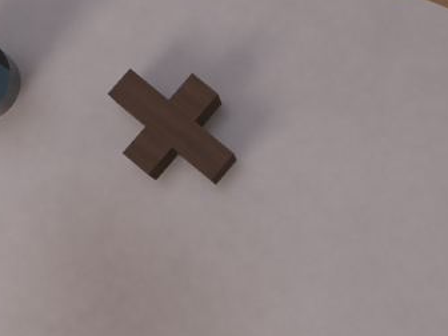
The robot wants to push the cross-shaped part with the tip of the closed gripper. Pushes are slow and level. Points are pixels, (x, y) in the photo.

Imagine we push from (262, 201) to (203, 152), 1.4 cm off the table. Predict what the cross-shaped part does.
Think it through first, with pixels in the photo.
In the photo, it goes mostly left.
The center of mass is at (173, 127).
The push's line passes through the center of mass.
Pushing left, through the center of mass, slides it with almost no turn.
Answer: It slides along with almost no turn.
